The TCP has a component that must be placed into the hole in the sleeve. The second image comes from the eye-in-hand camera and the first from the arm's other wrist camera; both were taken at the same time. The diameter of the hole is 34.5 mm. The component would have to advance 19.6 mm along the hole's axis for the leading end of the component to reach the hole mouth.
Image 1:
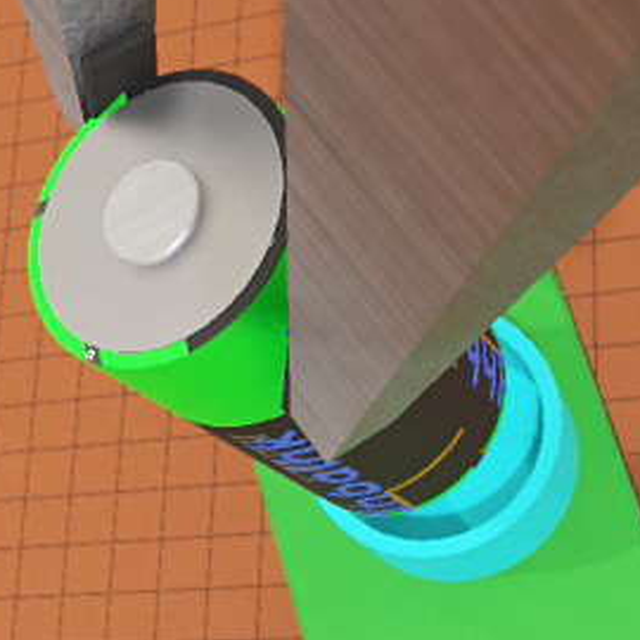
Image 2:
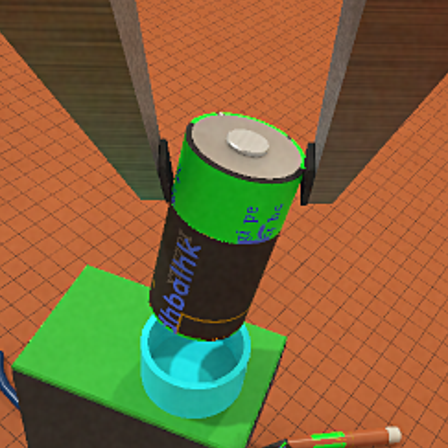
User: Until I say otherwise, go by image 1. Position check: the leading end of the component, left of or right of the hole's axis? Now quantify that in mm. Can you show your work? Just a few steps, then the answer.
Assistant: Tip at (393, 401), hole at (427, 428)
Gap along the axis ≈ 19.6 mm
Pushed straight in, it lands at (424, 437)
Its miss has a component of 3.7 px left
Scale that way ≈ 6.62 px/mm
Offset = 3.7 / 6.62 = 0.6 mm
Answer: Left, 0.6 mm

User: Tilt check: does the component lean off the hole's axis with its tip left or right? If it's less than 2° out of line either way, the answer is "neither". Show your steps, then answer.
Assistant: Tip at (393, 401)
50 mm back along its center line: (209, 257)
If it were straight, that would be at (282, 268)
The difference has a component of 76.2 px left
At about 8.86 px/mm, that's 76.2 / 8.86 = 8.6 mm
Its rear end leans asin(8.6 / 50) = 10° that way, so its tip points right
Answer: Right

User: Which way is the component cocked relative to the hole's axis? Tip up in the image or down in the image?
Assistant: Down

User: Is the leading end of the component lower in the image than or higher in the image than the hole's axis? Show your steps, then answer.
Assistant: Tip at (393, 401), hole at (427, 428)
Gap along the axis ≈ 19.6 mm
Pushed straight in, it lands at (424, 437)
Its miss has a component of 9.0 px down in the image
Scale that way ≈ 6.44 px/mm
Offset = 9.0 / 6.44 = 1.4 mm
Answer: Lower
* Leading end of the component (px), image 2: (197, 304)
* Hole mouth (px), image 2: (196, 341)
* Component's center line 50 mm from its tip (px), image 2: (236, 179)
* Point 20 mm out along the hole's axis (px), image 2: (200, 307)
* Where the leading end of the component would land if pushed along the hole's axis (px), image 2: (194, 338)
